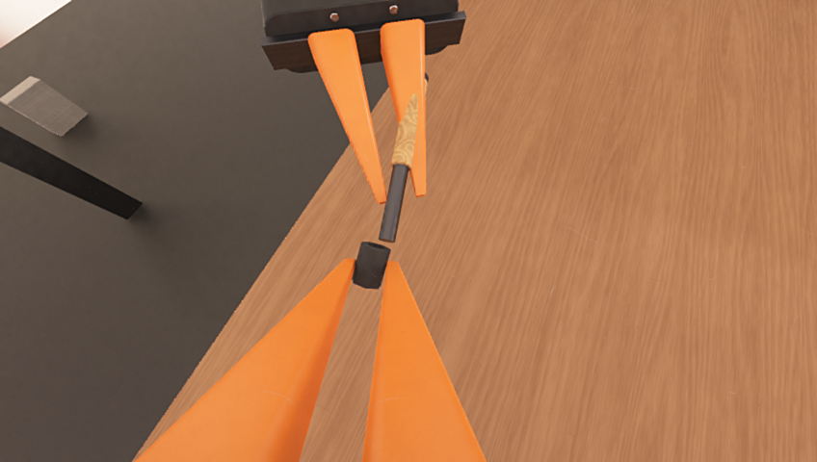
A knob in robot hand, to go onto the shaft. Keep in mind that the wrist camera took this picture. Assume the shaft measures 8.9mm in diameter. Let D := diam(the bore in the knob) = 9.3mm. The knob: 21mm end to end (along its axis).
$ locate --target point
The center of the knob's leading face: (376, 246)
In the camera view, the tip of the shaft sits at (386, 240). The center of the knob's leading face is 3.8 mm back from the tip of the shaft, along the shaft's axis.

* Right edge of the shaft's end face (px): (395, 242)
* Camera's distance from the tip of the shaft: 14.9 cm
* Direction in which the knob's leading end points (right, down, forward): [0.27, -0.95, -0.12]
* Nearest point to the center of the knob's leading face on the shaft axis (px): (385, 247)
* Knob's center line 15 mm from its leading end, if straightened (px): (370, 274)
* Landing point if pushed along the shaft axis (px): (377, 238)

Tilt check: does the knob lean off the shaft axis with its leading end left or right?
Right

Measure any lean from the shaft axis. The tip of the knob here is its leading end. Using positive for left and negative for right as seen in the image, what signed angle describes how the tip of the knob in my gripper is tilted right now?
-4°

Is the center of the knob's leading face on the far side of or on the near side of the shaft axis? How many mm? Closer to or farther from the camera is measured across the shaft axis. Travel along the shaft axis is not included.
Unclear from this view: probably between 11.0 mm to the near side and 2.0 mm to the far side. I'd look again from closer, or from another side.

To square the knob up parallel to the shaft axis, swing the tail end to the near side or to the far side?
Near side

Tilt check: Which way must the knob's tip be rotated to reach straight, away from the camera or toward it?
The tip must be rotated 20° away from the camera.
